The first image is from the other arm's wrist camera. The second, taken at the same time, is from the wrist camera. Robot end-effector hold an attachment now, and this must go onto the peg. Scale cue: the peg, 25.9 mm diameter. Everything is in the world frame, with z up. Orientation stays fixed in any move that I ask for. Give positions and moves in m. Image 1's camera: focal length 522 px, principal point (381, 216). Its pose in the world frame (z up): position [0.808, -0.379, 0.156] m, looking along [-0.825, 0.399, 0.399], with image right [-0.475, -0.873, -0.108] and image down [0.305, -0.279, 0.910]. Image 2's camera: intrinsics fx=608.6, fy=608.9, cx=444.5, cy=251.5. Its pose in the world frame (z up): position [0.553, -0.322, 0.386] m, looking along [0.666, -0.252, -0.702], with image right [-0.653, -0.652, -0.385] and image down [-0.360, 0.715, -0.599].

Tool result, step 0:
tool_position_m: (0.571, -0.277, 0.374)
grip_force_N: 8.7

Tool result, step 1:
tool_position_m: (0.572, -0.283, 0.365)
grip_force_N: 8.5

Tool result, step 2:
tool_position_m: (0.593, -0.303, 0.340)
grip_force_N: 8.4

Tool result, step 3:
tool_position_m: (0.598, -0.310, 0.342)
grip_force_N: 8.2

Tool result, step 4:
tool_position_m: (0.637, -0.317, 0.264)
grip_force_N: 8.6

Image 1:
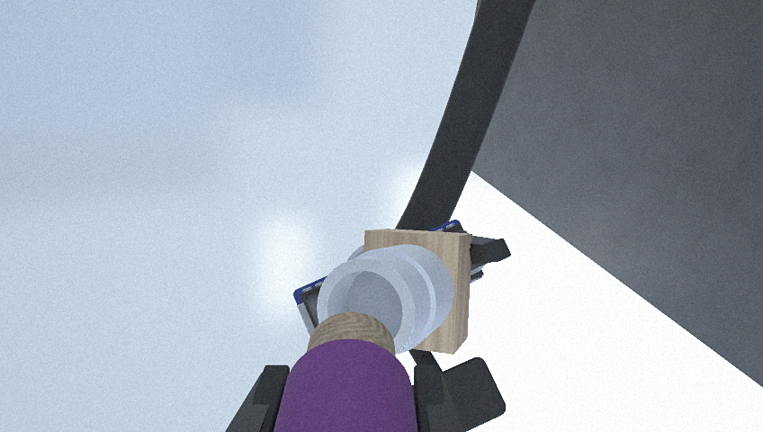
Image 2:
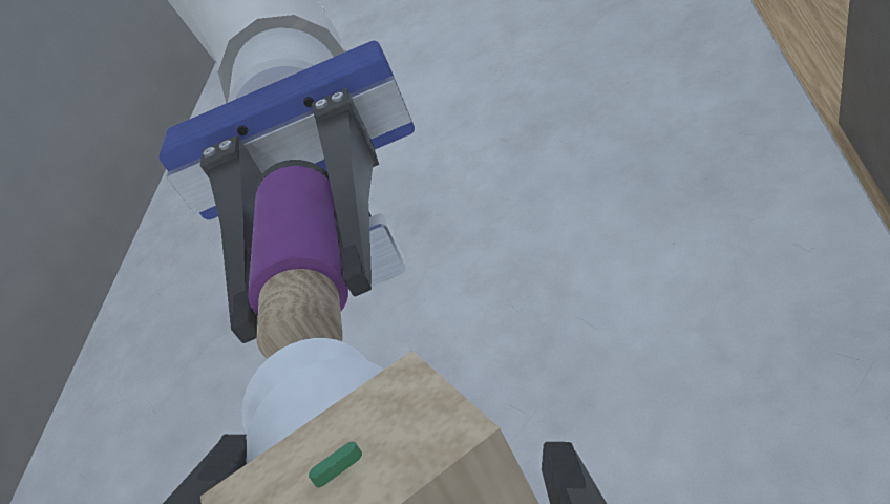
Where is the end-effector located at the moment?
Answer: (0.637, -0.317, 0.264)
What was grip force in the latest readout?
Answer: 8.6 N
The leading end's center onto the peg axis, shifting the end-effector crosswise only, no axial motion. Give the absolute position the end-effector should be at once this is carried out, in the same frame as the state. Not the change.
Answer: (0.639, -0.314, 0.263)
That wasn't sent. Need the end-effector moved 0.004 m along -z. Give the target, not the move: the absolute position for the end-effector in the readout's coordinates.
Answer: (0.637, -0.317, 0.260)
